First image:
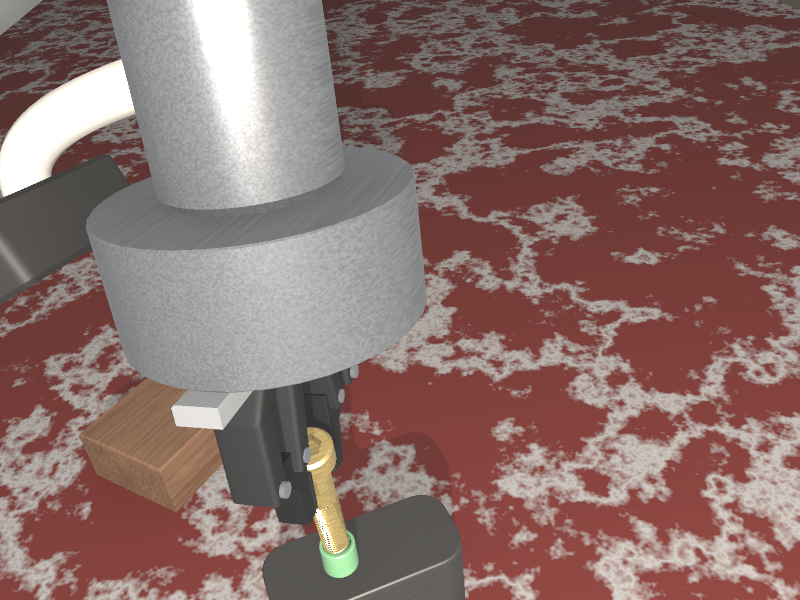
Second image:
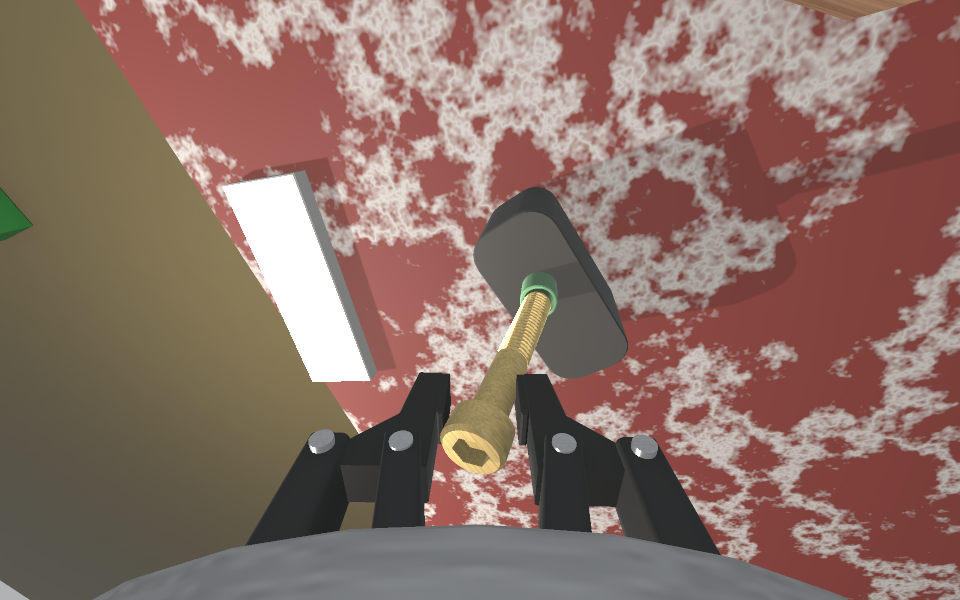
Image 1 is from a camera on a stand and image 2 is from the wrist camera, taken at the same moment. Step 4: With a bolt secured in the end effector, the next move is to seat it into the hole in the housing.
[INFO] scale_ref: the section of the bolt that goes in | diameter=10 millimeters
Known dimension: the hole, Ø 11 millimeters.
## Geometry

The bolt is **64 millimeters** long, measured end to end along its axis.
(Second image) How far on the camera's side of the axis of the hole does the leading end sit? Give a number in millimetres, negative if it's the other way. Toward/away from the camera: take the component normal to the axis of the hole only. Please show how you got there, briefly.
The second image: leading end at [537, 303], hole at [538, 302]
The first image: leading end at [335, 541], hole at [336, 542]
Let g be the gap along the axis, d the offset away from the second image's camera, and s the offset to the right in the second image
s ≈ -0.3 mm
In the second image it looks 0.4 mm out along the axis: 0.47 g + 0.88 d = 0.4
In the first image it looks 0.5 mm out along the axis: 0.62 g - 0.36 d + 0.7 s = 0.5
Solving: g = 1.1 mm, d = -0.1 mm
Final answer: 0.1
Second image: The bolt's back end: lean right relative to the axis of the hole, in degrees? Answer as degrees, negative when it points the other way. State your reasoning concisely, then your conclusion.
Leading end at [537, 303]
50 mm back along its center line: [492, 404]
If it were straight, that would be at [530, 402]
The difference has a component of 39.0 px left
At about 4.15 px/mm, that's 39.0 / 4.15 = 9.4 mm
Its back end leans asin(9.4 / 50) = 11° that way, so its leading end points right
Final answer: -11
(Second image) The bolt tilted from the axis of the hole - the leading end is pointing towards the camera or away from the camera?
towards
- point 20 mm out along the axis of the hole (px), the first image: [328, 507]
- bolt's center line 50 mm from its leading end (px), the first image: [314, 470]
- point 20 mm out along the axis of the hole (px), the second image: [536, 332]
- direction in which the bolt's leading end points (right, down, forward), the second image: [0.35, -0.50, 0.79]
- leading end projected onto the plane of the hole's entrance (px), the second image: [537, 301]
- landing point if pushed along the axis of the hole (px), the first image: [336, 543]
